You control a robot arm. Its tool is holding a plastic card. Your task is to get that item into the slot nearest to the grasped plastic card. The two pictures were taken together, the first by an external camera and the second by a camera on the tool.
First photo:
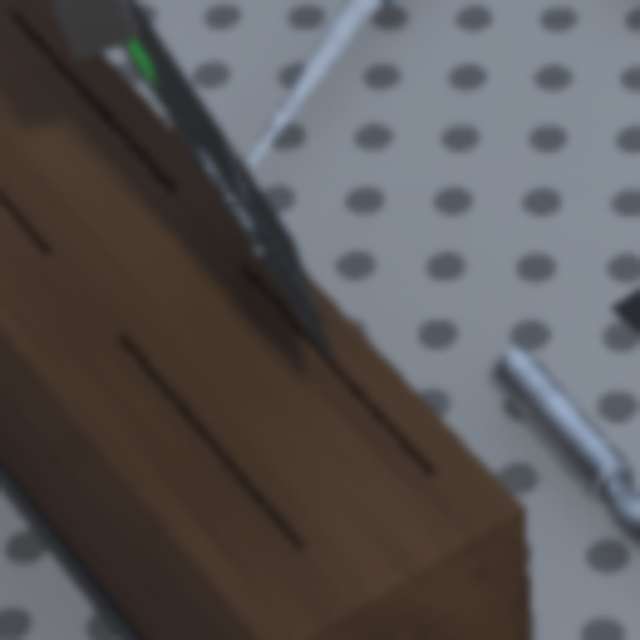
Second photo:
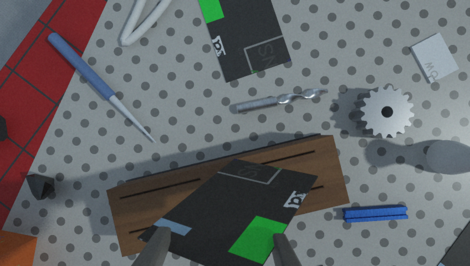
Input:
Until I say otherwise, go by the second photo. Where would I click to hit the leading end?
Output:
[273, 167]
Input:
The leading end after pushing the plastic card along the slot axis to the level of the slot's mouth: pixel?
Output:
[271, 164]
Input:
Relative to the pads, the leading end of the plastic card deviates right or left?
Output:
right
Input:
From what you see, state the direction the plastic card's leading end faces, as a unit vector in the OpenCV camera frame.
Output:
[0.48, -0.33, 0.81]
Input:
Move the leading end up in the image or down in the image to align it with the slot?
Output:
up
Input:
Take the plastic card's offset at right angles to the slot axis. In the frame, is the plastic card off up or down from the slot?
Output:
down
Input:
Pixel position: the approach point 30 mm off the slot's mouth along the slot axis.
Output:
[278, 165]
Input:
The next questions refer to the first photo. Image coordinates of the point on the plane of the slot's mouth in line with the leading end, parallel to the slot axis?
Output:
[318, 365]
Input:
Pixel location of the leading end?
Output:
[311, 298]
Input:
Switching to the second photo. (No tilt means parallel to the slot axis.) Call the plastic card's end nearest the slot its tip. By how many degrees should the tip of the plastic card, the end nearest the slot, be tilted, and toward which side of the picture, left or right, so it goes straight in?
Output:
27.3° to the left
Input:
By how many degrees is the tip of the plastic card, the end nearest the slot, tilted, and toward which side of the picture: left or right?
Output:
27.3° to the right
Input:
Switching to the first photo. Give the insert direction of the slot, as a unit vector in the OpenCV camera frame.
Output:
[0.03, 0.83, 0.56]
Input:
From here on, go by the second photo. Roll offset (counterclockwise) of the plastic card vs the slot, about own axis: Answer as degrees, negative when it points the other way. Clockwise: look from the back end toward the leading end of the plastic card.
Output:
-17.7
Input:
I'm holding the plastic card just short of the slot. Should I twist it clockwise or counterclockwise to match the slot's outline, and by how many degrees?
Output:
Counterclockwise, 17.7 degrees.
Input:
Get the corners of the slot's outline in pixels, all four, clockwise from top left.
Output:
[234, 169], [312, 150], [313, 152], [234, 171]
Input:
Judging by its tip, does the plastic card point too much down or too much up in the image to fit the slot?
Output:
up
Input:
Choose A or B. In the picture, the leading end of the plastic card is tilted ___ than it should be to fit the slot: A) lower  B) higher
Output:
B
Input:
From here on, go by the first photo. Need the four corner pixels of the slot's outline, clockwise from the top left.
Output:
[244, 271], [250, 267], [431, 465], [424, 469]
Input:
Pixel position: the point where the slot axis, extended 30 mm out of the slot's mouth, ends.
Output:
[321, 228]
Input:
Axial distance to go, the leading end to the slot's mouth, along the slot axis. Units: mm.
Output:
14.6 mm
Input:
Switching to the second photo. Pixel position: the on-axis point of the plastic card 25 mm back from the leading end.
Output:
[255, 186]
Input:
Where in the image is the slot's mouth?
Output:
[273, 161]
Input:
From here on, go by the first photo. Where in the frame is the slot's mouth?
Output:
[335, 365]
